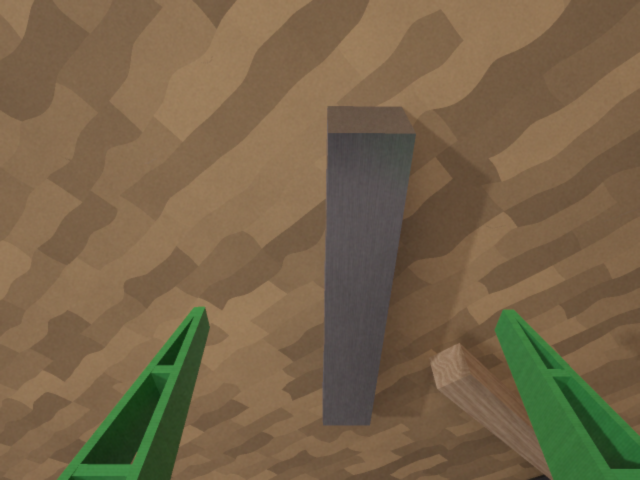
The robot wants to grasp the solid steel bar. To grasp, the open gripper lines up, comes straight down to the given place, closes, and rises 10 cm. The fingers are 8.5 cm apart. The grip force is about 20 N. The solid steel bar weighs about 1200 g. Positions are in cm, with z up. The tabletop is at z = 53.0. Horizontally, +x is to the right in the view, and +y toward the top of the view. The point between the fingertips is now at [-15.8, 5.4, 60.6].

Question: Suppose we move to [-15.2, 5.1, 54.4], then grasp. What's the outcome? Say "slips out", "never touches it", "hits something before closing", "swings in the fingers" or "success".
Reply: swings in the fingers
